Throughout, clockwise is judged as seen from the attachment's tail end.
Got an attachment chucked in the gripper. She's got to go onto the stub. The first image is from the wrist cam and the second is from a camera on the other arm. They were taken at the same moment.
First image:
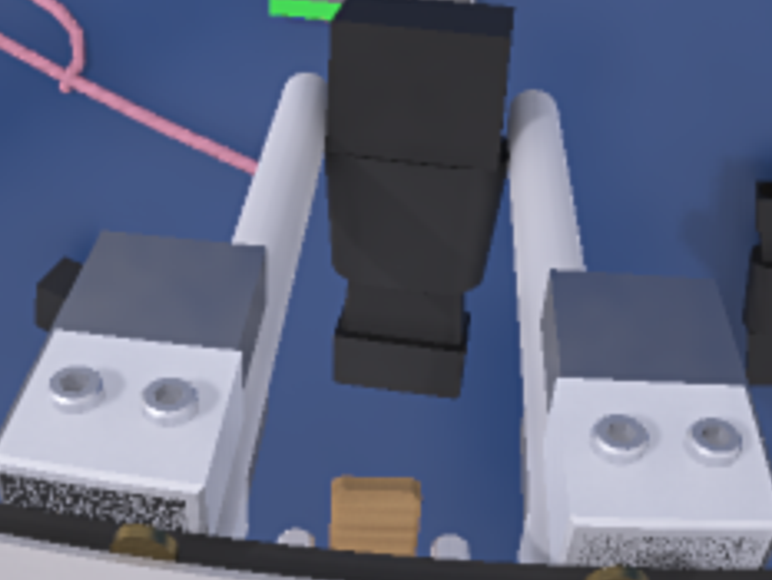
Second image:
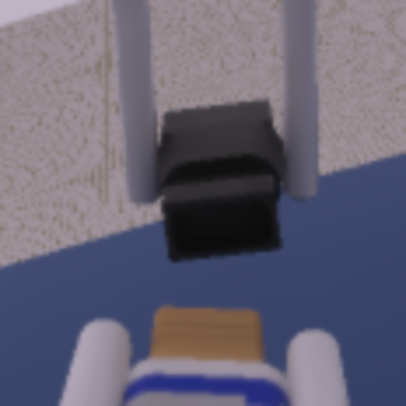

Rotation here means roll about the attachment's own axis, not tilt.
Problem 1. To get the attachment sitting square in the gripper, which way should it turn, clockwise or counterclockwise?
counterclockwise
